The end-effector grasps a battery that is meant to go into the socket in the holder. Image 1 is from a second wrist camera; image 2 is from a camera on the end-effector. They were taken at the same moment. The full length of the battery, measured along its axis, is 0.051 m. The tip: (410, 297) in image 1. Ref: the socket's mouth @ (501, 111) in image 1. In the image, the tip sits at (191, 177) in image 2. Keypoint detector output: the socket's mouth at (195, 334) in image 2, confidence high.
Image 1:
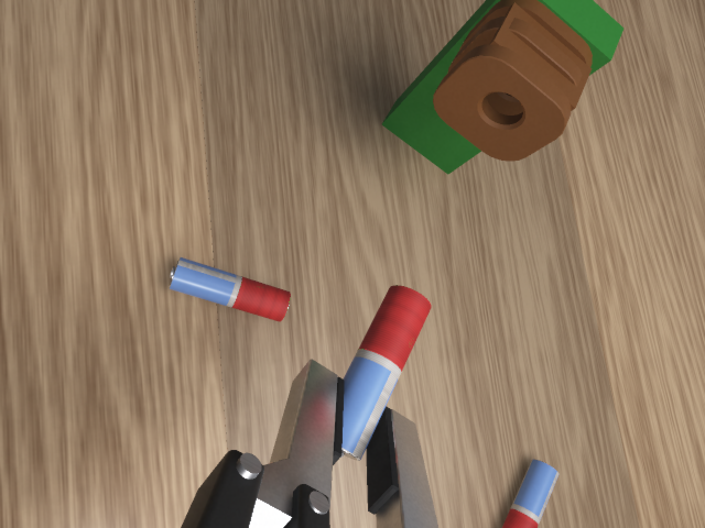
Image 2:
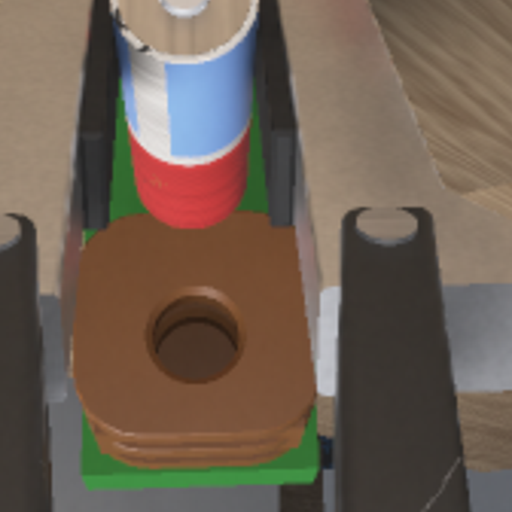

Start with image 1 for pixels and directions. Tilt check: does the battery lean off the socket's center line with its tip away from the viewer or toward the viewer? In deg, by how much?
0°
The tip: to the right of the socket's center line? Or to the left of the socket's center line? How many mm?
Right, 0.3 mm
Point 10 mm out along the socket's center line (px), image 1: (491, 130)
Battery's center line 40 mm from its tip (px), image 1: (352, 415)
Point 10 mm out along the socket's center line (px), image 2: (195, 320)
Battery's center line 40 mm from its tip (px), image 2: (186, 40)
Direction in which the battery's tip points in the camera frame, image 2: [-0.05, 0.35, 0.94]
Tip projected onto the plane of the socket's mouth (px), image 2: (195, 337)
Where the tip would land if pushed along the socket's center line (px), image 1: (502, 110)
